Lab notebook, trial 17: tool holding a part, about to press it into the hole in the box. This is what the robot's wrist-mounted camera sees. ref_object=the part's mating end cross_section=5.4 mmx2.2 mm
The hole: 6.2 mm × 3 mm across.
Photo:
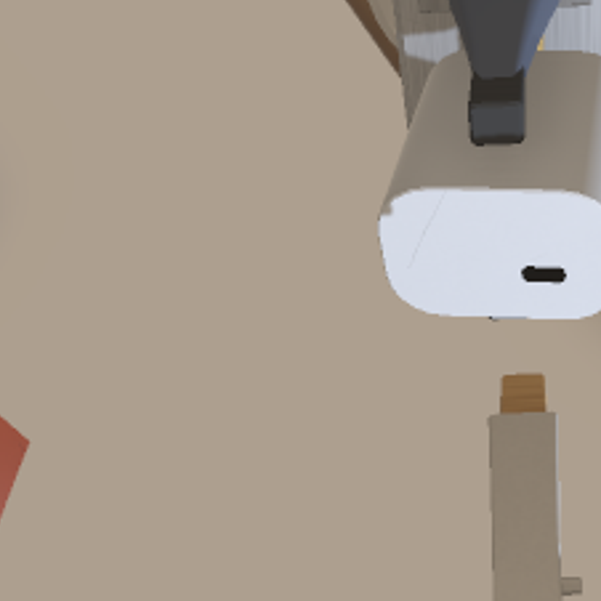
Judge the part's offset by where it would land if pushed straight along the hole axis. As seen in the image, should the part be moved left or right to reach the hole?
Right
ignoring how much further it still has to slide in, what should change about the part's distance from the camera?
make it farther
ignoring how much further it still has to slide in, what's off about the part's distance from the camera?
it's too close
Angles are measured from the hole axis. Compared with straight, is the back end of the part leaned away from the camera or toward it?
Toward the camera
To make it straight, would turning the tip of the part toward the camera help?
Yes
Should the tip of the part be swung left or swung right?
It should be swung right.
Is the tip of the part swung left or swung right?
It's swung left.
